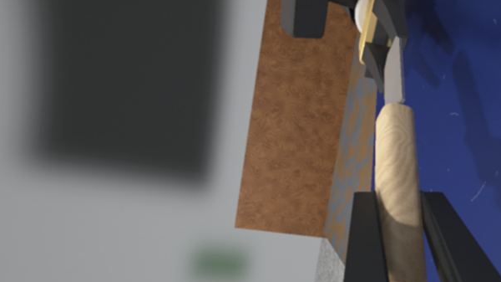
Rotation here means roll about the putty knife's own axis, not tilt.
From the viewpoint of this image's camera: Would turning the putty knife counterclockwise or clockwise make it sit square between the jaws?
counterclockwise
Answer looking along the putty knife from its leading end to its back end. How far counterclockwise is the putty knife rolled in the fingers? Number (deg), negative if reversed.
16.4
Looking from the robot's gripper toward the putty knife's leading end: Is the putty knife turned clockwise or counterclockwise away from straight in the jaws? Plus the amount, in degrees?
clockwise, 16.4°
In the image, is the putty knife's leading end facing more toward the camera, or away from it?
away
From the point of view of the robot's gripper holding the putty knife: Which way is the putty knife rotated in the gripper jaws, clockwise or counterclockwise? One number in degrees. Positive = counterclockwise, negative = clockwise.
-16.4
